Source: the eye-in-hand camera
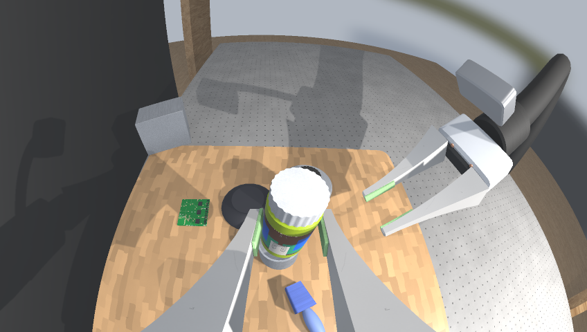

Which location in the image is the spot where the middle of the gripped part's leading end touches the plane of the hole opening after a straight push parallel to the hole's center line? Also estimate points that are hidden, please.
[280, 256]

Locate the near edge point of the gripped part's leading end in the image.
[280, 256]

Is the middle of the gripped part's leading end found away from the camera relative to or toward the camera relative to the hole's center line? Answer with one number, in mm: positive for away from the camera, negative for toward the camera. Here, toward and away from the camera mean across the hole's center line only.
-16.9

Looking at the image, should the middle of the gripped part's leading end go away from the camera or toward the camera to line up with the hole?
away

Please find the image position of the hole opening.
[279, 241]

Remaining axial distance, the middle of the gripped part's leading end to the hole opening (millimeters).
Can't tell exactly at this size: roughly 37 to 61 mm. A closer look would settle it.

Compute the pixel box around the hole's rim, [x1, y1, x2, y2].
[259, 224, 298, 260]

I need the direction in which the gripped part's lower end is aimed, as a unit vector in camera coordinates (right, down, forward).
[-0.19, 0.67, 0.72]

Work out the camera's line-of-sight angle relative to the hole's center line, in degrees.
23°

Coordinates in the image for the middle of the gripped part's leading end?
[282, 238]

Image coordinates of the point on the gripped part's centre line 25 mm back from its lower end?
[287, 225]

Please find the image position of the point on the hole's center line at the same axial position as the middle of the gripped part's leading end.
[280, 220]
